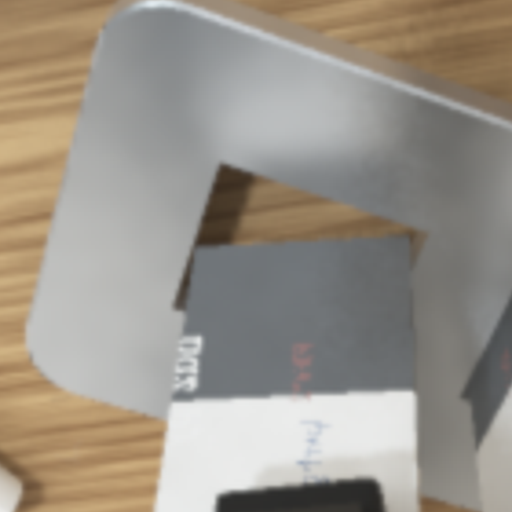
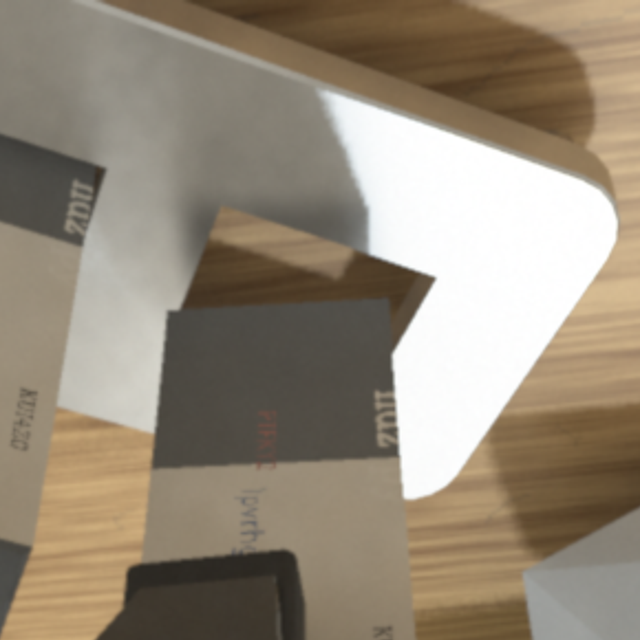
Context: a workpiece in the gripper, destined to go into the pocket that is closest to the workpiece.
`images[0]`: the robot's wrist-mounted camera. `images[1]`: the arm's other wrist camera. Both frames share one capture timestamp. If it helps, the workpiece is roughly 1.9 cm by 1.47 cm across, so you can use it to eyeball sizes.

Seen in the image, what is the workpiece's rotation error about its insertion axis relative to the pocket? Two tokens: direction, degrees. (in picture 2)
anticlockwise 25
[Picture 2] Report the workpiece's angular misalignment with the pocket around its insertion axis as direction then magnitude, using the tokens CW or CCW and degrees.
CCW 25
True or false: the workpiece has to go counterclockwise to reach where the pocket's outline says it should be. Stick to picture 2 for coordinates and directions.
False.
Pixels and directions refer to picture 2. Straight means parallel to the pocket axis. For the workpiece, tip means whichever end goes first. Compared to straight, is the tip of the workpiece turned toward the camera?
No
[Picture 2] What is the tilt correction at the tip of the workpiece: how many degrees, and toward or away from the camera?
6° toward the camera
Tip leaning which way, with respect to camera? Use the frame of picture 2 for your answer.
Away from the camera.
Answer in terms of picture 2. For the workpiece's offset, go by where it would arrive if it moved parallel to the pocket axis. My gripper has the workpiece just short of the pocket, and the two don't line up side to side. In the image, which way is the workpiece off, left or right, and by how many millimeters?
Left, 1.3 mm
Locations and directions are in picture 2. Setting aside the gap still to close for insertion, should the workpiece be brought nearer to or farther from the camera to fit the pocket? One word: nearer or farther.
nearer
